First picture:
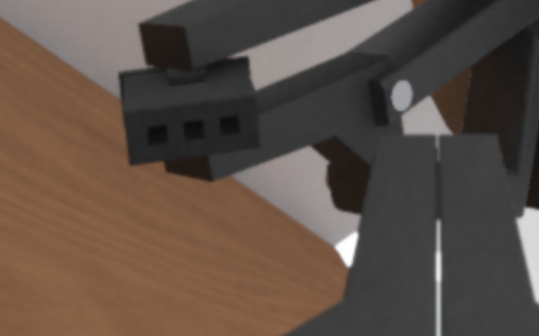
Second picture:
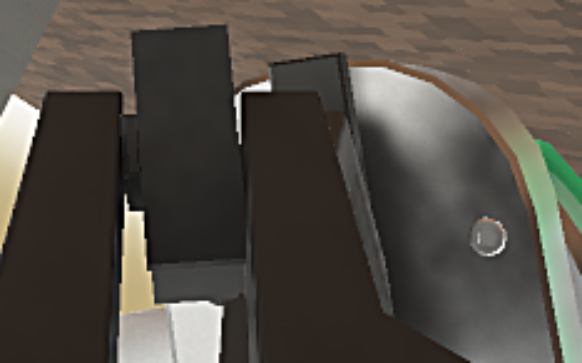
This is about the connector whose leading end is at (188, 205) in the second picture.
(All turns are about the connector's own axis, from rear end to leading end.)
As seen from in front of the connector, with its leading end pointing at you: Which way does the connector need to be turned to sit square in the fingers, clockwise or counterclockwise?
Counterclockwise
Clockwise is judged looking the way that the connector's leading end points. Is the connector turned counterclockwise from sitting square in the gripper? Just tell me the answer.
Yes
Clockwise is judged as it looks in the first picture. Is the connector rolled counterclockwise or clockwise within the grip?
Clockwise
